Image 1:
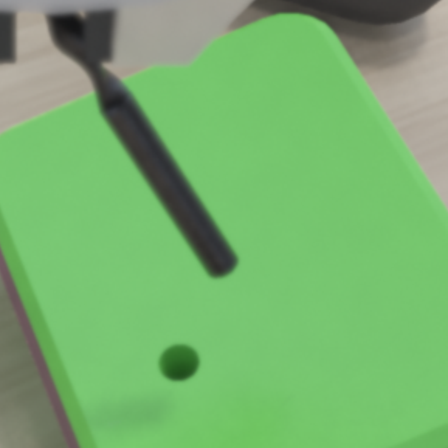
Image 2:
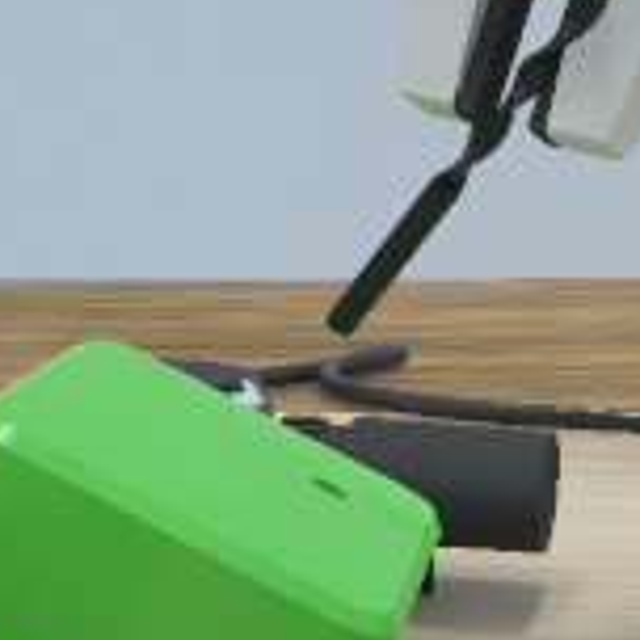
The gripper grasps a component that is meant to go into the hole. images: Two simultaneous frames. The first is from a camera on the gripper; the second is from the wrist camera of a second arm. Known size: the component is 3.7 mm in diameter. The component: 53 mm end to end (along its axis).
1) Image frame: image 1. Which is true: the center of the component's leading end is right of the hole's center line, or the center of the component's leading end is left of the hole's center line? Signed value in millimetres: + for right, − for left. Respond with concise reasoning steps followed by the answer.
Leading end at (224, 267), hole at (179, 362)
Gap along the axis ≈ 17.5 mm
Pushed straight in, it lands at (243, 342)
Its miss has a component of 67.3 px right
Scale that way ≈ 8.76 px/mm
Offset = 67.3 / 8.76 = 7.7 mm
Answer: +7.7
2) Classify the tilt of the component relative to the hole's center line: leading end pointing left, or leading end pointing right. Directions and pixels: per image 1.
right
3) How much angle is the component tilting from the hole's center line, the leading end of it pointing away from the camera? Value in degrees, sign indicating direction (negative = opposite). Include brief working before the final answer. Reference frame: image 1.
Leading end at (224, 267)
30 mm back along its center line: (83, 53)
If it were straight, that would be at (181, 99)
The difference has a component of 92.8 px away from the camera
At about 8.62 px/mm, that's 92.8 / 8.62 = 10.8 mm
Its back end leans asin(10.8 / 30) = 21° that way, so its leading end points toward the camera
Answer: -21
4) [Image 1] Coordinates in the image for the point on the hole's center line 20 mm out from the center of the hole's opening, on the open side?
(149, 278)
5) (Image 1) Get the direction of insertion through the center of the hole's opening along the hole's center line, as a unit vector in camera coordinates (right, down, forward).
[0.23, 0.52, 0.82]
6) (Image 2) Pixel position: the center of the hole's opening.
(329, 488)
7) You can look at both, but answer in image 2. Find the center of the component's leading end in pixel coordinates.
(337, 326)
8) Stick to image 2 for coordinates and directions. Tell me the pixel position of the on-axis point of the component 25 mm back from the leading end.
(452, 178)
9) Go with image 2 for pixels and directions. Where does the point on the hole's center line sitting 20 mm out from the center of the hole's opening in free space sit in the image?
(404, 338)
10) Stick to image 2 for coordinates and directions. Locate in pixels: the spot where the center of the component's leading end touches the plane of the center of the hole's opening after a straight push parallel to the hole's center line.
(273, 456)
